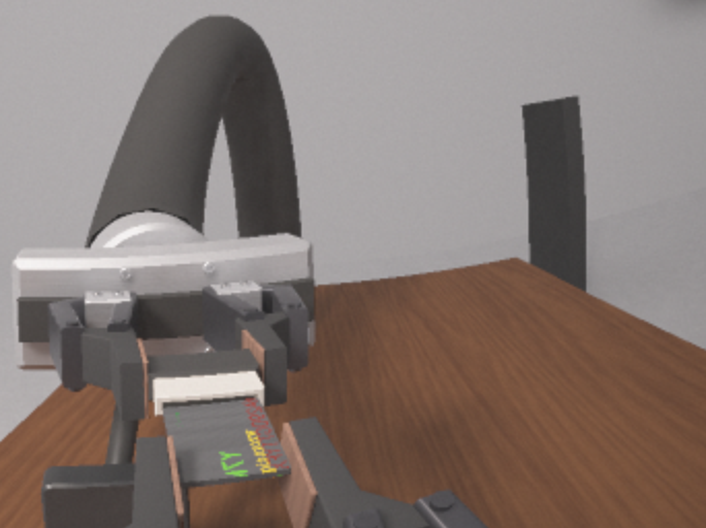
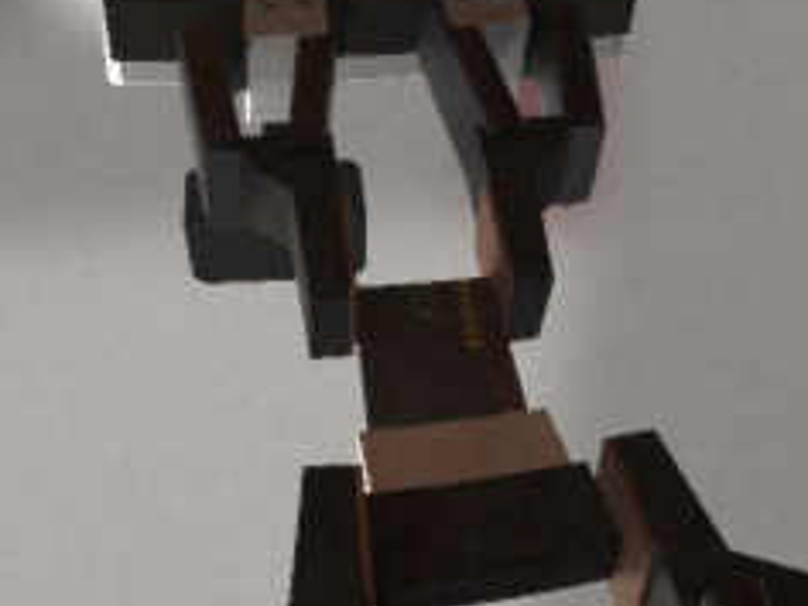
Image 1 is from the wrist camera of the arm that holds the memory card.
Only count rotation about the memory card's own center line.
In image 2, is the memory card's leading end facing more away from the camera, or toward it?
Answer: Toward
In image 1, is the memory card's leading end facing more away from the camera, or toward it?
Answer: Away
